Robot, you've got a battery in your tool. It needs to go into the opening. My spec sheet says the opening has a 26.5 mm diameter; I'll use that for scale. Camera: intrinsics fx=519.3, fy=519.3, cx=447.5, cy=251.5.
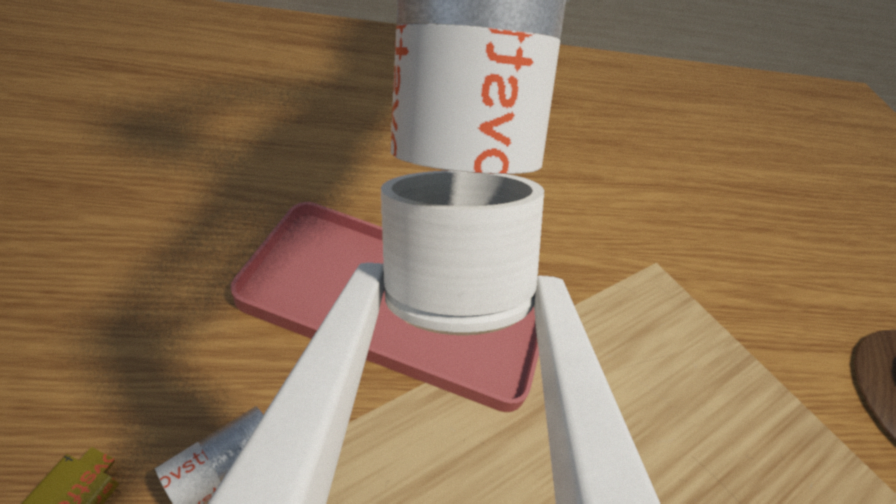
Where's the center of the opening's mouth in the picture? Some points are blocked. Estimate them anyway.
[462, 187]

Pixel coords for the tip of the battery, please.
[465, 159]

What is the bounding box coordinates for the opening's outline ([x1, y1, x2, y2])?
[391, 172, 532, 206]

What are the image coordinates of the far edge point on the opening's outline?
[462, 172]

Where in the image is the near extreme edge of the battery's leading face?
[465, 173]

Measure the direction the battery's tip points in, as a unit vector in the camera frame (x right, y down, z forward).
[-0.09, 0.94, 0.33]

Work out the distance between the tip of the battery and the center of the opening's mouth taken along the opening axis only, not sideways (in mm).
6.4

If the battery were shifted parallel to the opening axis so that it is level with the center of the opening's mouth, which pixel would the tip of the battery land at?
[464, 195]

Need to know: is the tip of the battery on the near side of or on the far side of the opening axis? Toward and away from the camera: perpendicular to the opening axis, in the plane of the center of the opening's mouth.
near side

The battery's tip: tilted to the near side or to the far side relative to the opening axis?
near side

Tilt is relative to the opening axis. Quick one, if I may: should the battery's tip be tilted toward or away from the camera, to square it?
Away

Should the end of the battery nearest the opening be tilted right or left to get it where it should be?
right

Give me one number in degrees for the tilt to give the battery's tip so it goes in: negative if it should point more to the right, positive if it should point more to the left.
-4.2°

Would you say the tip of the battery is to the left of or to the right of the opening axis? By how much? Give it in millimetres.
0.6 mm right

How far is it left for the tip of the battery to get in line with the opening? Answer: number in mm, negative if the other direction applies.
+0.6
